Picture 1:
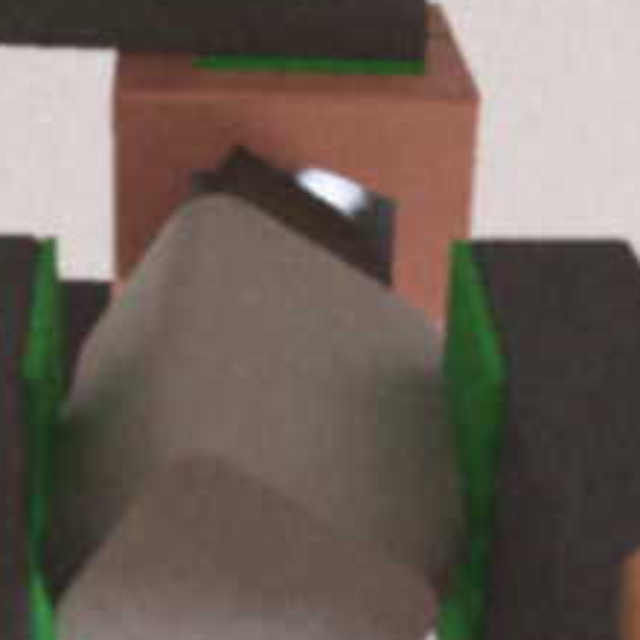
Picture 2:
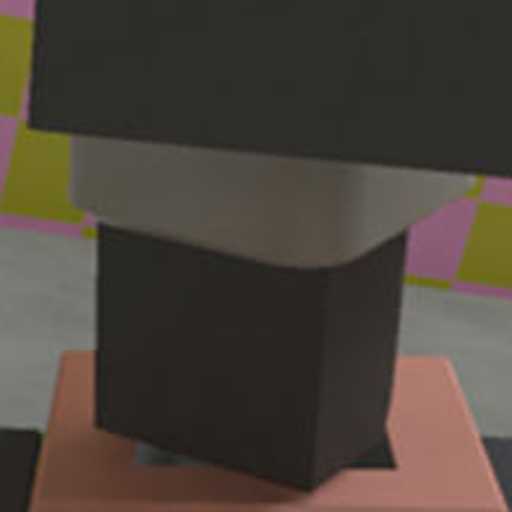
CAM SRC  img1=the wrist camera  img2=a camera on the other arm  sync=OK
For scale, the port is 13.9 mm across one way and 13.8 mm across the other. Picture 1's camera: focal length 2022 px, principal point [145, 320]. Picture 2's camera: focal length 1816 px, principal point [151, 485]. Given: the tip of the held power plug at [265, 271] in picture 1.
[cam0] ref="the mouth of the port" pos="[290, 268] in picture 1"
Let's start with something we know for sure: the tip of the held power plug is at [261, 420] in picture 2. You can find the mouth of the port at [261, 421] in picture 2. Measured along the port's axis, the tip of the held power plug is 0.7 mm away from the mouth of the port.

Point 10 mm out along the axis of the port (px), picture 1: [298, 329]
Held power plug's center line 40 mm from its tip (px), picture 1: [246, 599]
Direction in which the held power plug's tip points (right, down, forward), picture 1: [0.08, -0.43, 0.90]
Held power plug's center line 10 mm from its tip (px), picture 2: [272, 248]
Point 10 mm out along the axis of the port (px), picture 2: [268, 248]
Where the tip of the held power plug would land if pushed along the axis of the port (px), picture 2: [261, 432]
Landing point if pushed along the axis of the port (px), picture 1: [264, 266]
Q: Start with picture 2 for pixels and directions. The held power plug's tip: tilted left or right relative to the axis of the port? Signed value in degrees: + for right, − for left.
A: -1
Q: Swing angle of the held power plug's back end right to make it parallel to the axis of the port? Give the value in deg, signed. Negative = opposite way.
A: -1
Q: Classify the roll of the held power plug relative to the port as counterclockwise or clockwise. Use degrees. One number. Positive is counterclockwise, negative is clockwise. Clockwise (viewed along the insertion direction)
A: -32
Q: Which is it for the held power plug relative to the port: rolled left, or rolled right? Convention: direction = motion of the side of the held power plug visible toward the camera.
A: Left
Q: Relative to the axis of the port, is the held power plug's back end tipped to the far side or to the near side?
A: Near side
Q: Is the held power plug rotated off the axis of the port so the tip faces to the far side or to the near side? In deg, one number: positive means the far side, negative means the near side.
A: +3
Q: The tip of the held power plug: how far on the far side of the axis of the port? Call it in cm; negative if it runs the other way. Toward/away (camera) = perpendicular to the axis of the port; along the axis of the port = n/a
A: -0.2
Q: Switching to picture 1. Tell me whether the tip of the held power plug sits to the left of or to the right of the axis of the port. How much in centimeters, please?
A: Left, 0.2 cm
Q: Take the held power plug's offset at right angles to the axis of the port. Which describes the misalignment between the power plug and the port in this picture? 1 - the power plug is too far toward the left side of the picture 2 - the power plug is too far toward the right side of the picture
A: 1
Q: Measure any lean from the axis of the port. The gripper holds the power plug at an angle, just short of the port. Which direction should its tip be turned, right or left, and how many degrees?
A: Left, 4 degrees
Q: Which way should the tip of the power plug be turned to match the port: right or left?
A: Left
